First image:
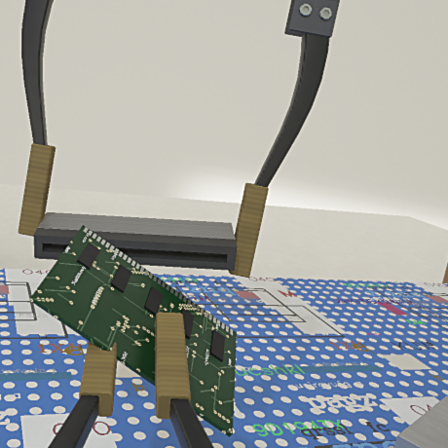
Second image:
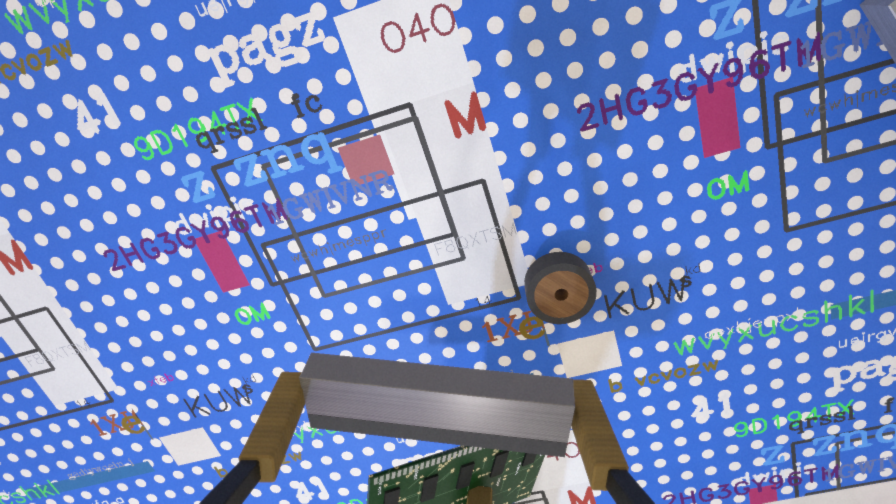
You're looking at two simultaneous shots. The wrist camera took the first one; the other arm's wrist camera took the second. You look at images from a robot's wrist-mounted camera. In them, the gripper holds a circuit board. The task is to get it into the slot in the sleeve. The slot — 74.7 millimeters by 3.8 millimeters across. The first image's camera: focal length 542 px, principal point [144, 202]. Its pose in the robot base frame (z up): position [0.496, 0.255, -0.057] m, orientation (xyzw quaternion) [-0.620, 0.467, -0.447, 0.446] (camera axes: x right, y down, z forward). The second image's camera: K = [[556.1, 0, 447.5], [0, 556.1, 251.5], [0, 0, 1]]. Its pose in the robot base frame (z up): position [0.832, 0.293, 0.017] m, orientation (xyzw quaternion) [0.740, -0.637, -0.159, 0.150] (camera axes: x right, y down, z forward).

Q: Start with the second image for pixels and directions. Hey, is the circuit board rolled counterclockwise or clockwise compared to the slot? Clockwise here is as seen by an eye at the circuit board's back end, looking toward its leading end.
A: Clockwise

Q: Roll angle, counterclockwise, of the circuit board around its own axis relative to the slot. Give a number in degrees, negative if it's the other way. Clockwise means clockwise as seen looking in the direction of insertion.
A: -32

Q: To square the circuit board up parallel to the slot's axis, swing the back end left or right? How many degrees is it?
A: Right, 7 degrees

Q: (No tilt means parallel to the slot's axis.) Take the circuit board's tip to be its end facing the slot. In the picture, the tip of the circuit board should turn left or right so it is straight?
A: left

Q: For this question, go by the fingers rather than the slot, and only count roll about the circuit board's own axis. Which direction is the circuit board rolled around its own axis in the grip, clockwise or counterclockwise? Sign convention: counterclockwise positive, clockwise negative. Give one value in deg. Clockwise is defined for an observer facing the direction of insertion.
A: -32

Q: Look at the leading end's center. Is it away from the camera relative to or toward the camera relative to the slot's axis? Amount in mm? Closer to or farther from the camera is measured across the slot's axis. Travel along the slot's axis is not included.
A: Away, 3.3 mm

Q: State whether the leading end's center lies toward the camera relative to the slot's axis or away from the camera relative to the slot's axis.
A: Away
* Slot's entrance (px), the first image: [134, 252]
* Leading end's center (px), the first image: [159, 280]
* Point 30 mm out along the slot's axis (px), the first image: [127, 291]
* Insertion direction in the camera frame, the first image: [0.06, -0.37, 0.93]
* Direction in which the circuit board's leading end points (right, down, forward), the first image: [0.18, -0.35, 0.92]
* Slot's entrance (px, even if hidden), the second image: [437, 428]
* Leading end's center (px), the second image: [470, 444]
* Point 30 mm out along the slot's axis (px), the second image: [438, 481]
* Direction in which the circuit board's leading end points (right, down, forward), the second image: [0.12, -0.80, -0.58]
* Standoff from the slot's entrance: 12.7 mm
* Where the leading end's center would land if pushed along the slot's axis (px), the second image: [471, 420]
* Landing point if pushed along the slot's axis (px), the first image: [160, 264]

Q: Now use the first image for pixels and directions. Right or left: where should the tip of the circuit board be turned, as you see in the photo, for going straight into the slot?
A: left

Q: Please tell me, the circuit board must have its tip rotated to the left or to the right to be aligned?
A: To the left.
